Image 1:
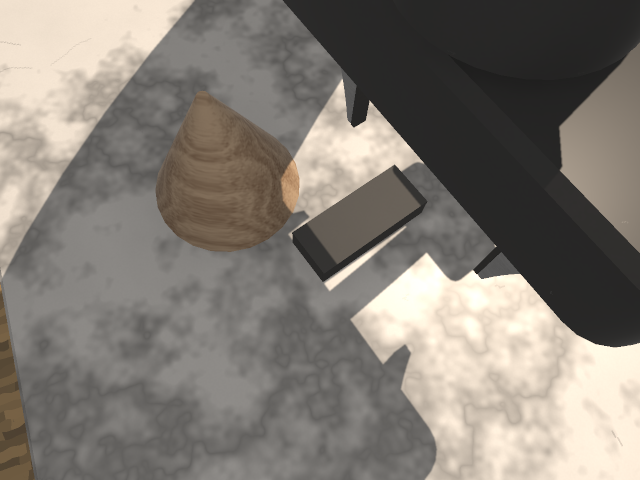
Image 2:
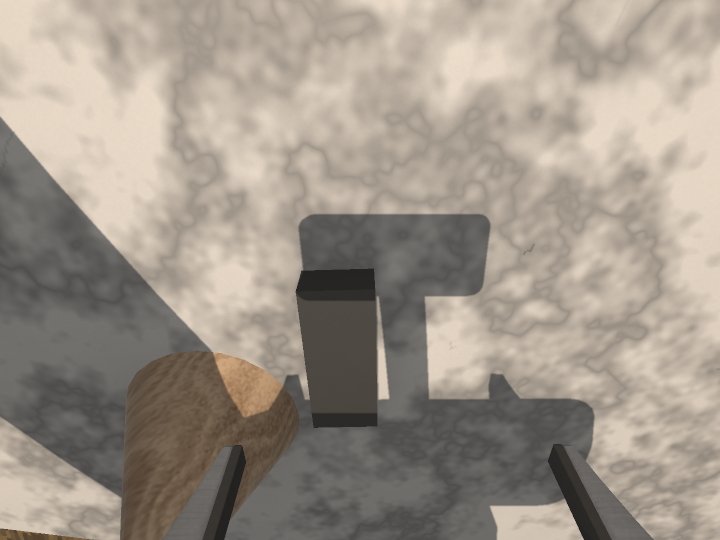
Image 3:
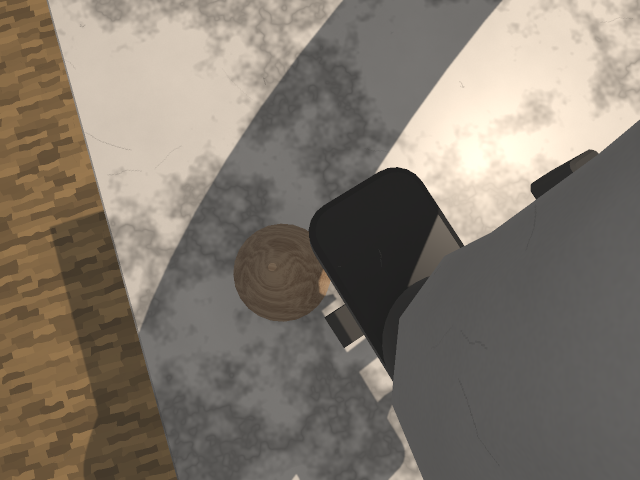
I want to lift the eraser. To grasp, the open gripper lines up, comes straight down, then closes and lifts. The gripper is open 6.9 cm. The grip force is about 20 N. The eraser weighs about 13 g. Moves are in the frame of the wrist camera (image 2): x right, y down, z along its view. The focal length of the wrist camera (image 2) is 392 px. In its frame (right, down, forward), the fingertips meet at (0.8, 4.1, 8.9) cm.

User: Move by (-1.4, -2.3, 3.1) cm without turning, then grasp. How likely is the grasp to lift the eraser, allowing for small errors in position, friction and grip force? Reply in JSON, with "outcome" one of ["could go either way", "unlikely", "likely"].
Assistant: {"outcome": "could go either way"}

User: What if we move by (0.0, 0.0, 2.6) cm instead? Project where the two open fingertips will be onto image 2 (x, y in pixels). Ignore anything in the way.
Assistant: (270, 411) and (506, 410)

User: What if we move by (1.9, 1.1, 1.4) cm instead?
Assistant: (332, 471) and (596, 470)

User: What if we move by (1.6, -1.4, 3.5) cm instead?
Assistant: (327, 355) and (547, 354)

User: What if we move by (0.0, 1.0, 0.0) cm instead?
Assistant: (244, 494) and (549, 493)

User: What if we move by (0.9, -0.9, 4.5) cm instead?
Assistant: (311, 364) and (513, 363)

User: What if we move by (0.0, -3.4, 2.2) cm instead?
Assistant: (268, 297) and (511, 295)

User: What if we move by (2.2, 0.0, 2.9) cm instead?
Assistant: (347, 407) and (576, 406)
